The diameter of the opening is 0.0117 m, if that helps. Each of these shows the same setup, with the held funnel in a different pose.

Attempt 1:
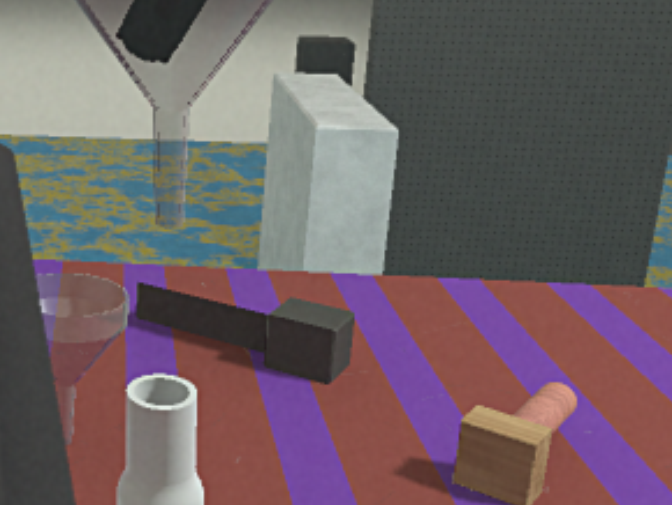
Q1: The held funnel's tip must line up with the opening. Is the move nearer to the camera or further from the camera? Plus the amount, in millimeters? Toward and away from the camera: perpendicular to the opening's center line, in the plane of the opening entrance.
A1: 7.8 mm nearer
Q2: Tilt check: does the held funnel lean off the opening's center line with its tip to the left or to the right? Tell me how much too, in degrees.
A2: 0°
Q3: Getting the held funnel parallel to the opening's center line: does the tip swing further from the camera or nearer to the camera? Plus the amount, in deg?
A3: 0°
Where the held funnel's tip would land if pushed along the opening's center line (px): [166, 373]
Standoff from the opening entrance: 35.5 mm

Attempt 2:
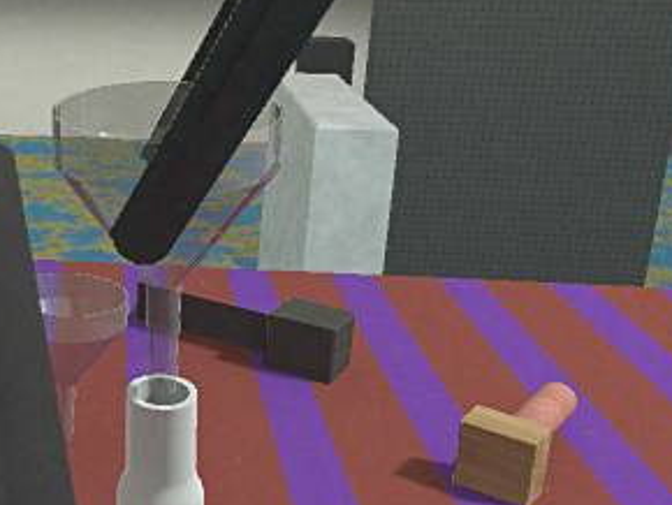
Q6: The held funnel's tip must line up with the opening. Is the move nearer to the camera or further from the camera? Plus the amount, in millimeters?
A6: 0.0 mm
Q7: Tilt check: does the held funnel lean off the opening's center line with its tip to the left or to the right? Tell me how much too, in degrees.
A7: 0°
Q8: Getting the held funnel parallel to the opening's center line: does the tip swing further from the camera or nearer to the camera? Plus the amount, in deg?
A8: 0°
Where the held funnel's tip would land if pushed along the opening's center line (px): [161, 391]
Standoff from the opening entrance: 0.7 mm

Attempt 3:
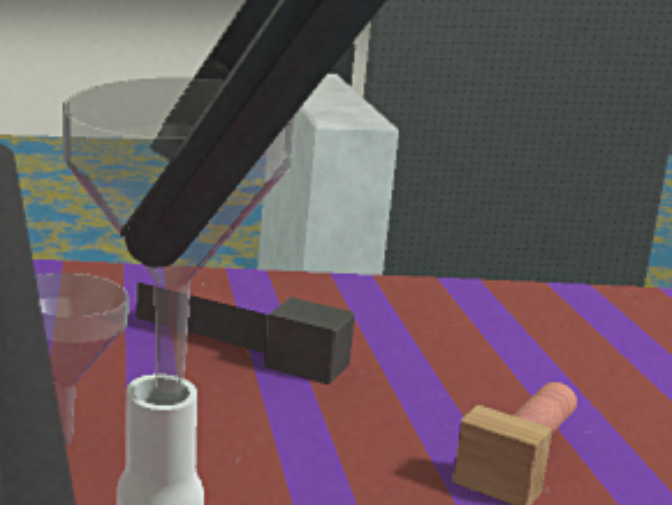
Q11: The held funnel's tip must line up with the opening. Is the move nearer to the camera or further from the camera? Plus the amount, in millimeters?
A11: 0.1 mm further
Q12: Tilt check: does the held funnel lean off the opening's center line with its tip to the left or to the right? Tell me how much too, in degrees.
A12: 0°
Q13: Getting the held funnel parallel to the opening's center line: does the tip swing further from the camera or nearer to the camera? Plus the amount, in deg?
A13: 0°
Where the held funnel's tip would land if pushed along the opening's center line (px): [169, 392]
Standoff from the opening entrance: 1.4 mm

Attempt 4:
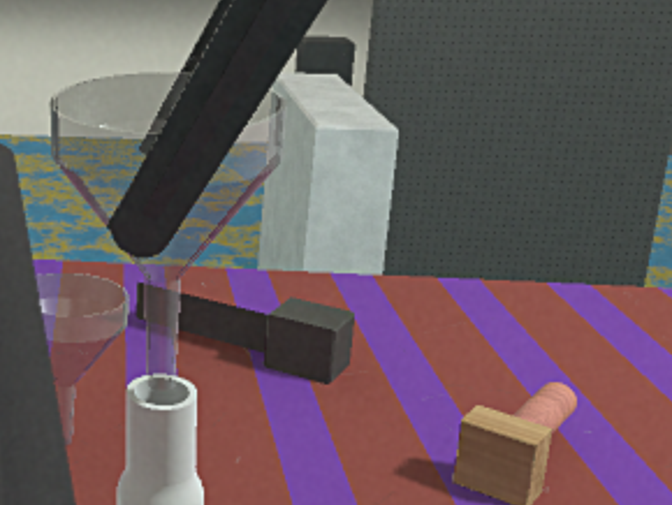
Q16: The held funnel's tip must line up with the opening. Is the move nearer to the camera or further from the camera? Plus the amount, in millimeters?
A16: 1.8 mm further
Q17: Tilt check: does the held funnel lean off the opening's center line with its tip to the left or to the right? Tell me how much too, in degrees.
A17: 0°
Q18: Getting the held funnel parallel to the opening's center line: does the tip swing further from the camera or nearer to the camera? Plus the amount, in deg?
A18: 0°
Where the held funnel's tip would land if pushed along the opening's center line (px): [160, 395]
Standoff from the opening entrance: 2.9 mm
